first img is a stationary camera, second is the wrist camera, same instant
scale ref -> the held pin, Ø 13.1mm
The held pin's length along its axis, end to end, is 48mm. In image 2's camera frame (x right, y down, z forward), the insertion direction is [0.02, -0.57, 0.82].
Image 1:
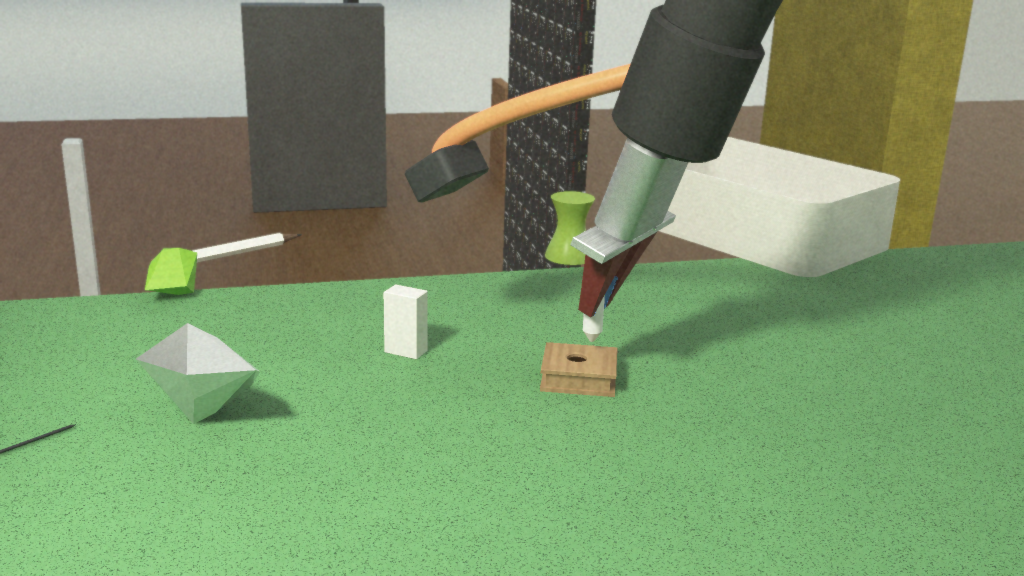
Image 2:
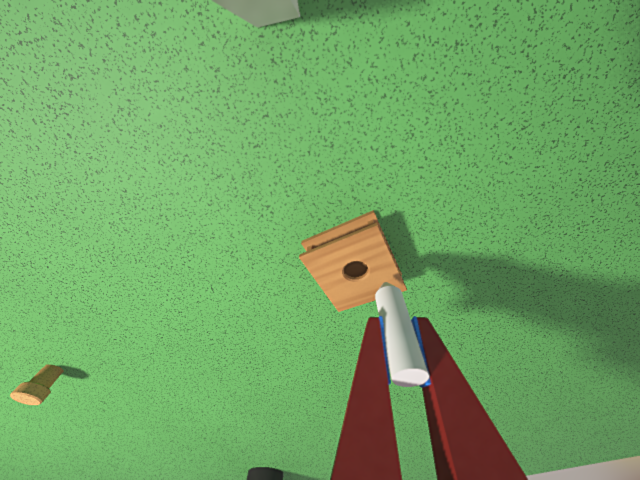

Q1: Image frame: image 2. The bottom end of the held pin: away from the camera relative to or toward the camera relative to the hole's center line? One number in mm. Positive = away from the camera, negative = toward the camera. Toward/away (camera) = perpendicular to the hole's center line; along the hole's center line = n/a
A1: +6
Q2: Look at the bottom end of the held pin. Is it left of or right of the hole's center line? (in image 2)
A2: Right
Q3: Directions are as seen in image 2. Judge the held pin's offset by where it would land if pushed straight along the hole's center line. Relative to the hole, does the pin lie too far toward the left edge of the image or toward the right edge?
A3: It lies too far toward the right edge.
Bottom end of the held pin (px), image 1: (591, 340)
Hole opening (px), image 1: (577, 357)
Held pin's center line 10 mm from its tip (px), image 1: (592, 327)
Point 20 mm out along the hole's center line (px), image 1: (578, 329)
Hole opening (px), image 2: (356, 271)
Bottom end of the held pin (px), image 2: (385, 284)
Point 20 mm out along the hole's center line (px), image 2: (359, 299)
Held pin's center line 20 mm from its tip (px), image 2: (393, 315)
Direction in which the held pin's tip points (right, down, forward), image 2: [0.02, -0.57, 0.82]
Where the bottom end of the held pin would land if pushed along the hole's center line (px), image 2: (383, 275)
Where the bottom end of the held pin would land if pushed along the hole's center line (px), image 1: (591, 350)
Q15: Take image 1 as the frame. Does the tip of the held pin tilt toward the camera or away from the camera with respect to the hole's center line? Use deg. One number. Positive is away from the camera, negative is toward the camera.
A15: 0
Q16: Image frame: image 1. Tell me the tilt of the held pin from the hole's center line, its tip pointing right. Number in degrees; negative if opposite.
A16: 0
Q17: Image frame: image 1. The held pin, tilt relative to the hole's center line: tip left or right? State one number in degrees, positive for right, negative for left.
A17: 0
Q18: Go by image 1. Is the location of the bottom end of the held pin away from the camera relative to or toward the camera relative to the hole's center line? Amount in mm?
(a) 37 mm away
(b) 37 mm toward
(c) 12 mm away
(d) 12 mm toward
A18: c
